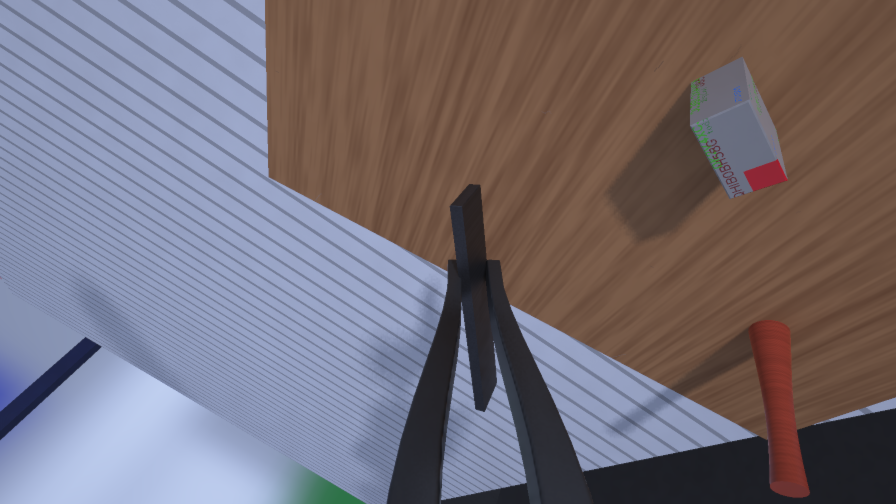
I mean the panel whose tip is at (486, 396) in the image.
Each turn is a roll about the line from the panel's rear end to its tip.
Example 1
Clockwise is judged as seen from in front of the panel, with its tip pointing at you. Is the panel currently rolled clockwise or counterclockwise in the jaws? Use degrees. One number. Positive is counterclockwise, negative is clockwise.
+23

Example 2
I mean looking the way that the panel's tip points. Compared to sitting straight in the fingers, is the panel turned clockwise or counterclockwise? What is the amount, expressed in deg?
23 degrees clockwise

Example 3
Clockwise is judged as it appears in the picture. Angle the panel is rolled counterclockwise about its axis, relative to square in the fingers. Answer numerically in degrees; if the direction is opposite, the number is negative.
-23

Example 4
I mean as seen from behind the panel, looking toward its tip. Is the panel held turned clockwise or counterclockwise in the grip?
Clockwise
